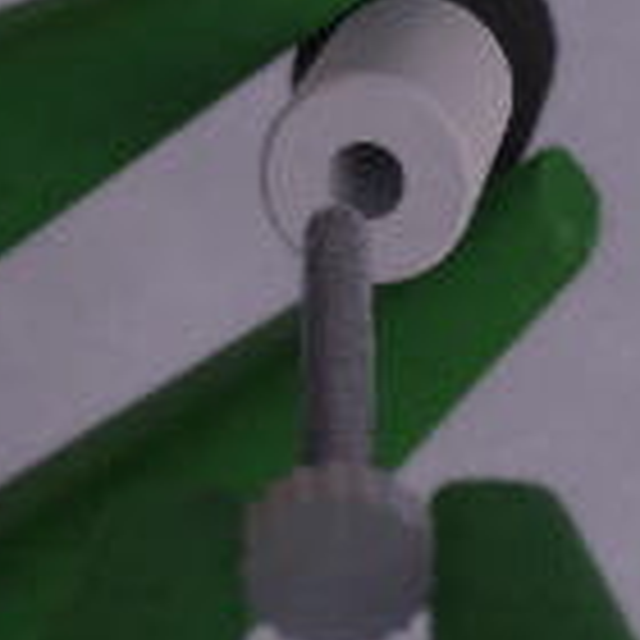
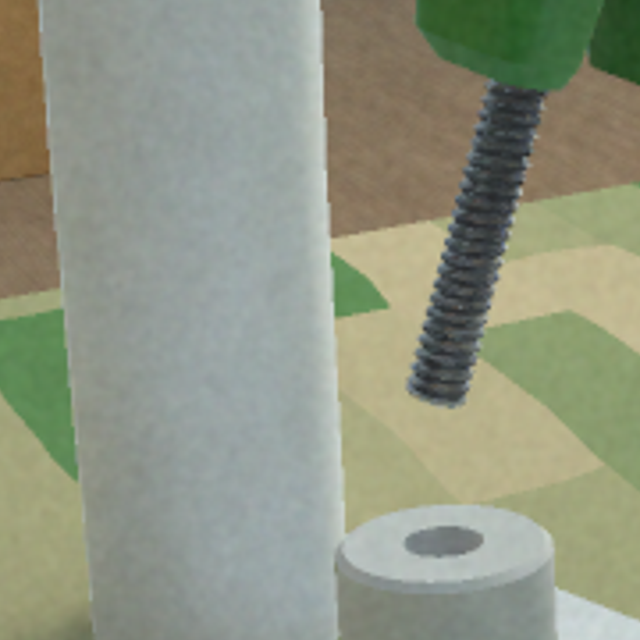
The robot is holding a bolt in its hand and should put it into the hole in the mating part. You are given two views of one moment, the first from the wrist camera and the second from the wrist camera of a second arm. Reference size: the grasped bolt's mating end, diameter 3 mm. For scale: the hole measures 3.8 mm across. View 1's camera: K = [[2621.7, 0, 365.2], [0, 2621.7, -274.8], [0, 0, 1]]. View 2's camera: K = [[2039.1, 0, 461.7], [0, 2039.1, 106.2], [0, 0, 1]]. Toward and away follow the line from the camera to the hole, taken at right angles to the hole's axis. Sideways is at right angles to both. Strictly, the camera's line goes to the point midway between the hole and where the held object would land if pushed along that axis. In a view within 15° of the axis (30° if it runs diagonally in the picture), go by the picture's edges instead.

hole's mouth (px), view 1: (365, 181)
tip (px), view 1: (337, 231)
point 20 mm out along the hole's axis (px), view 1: (279, 342)
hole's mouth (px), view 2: (443, 541)
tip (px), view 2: (435, 396)
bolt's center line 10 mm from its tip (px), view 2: (489, 192)
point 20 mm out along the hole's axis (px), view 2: (421, 121)
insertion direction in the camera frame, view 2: [0.05, 0.98, 0.17]
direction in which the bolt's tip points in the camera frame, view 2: [-0.25, 0.95, 0.18]
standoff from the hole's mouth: 7.1 mm
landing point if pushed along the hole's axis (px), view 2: (442, 541)
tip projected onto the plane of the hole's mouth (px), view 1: (364, 180)

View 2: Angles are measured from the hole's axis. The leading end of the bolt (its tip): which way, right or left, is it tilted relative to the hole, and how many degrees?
Left, 17°

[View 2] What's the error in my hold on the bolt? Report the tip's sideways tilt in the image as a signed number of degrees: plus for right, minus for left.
-17°
